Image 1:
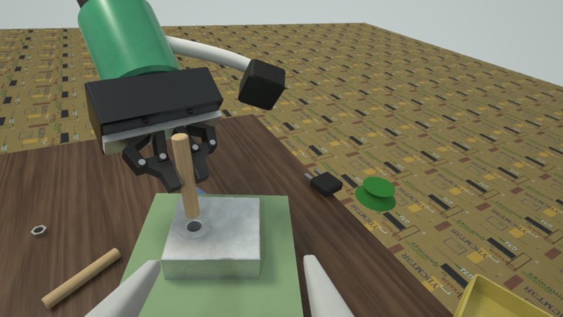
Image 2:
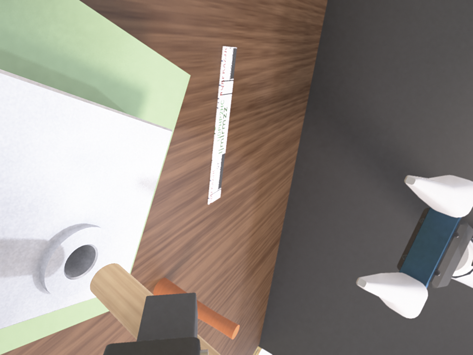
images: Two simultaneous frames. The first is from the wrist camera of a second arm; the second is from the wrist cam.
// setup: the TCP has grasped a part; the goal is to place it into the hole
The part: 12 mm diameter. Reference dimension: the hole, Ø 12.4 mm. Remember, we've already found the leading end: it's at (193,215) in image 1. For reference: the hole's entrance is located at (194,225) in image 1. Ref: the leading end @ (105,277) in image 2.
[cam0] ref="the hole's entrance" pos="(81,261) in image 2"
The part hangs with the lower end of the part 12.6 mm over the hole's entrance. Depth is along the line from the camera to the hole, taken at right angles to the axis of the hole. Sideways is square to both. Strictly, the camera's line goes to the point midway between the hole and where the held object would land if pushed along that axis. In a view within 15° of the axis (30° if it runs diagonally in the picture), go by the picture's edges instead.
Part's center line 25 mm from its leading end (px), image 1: (188,189)
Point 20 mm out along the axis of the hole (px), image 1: (192,208)
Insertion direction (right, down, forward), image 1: [-0.09, 0.83, 0.56]
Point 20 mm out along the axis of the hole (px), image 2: (120,286)
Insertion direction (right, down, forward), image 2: [-0.86, -0.30, 0.42]
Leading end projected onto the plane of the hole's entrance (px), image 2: (81,262)
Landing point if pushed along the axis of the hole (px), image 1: (194,225)

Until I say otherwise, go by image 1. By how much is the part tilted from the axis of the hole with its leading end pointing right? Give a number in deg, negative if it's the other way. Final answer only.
3

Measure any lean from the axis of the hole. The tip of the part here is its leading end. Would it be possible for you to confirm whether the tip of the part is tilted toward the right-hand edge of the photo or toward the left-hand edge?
It is tilted toward the right-hand edge.

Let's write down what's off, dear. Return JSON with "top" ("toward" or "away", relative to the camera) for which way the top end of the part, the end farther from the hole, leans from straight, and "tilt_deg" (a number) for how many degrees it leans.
{"top": "away", "tilt_deg": 8}

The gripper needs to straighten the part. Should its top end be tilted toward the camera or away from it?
toward

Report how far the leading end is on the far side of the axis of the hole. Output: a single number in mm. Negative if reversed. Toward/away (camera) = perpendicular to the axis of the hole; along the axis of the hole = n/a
0.1
